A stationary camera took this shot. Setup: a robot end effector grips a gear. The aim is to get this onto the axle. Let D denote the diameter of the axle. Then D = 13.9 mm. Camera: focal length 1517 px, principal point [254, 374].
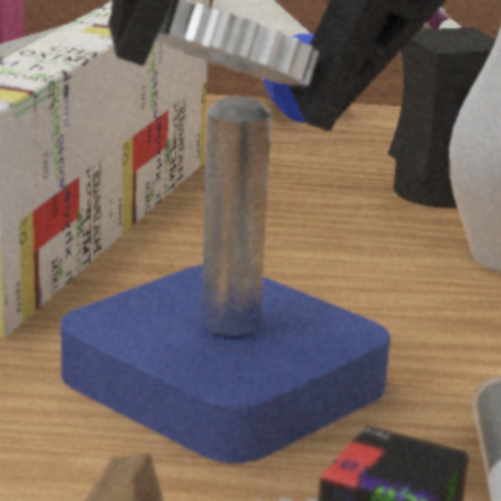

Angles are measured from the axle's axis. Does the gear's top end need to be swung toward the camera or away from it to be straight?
The top end needs to be swung toward the camera.
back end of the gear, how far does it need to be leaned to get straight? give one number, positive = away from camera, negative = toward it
-21.0°
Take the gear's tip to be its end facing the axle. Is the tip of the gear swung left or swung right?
It's swung left.
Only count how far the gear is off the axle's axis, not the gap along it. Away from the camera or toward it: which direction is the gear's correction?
Away from the camera.
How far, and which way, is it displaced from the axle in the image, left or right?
3.4 mm left
